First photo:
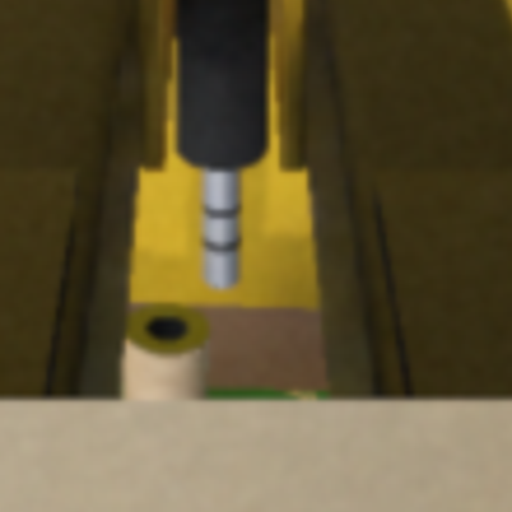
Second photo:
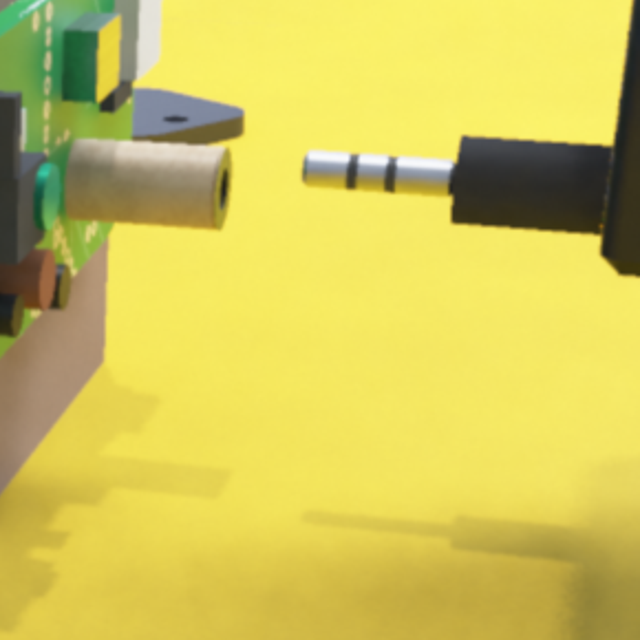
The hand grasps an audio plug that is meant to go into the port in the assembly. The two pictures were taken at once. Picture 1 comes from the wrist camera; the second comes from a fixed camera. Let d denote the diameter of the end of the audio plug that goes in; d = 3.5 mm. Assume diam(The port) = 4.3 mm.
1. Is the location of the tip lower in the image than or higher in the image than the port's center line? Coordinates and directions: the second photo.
higher
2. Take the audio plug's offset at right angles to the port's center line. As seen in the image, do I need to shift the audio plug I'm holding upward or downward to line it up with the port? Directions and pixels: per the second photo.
downward
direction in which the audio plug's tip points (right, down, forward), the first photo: [0.00, 0.93, 0.37]
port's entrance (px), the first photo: x=167, y=328
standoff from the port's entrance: 8.4 mm
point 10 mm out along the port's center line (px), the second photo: x=326, y=196
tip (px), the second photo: x=303, y=168
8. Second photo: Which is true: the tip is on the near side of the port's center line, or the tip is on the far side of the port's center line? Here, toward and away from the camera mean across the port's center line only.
near side
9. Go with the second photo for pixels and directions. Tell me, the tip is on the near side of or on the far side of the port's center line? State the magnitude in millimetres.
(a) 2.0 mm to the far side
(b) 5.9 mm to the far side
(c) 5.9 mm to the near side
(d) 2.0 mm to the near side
c
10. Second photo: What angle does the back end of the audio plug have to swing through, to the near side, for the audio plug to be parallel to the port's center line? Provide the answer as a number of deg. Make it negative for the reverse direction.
2
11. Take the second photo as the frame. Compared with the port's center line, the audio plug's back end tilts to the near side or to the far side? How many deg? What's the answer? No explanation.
far side, 2°
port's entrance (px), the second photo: x=223, y=189
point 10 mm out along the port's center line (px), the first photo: x=169, y=240
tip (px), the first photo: x=221, y=281
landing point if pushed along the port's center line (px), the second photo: x=214, y=162
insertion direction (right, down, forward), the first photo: [-0.04, 0.92, 0.39]
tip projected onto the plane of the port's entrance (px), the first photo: x=218, y=356
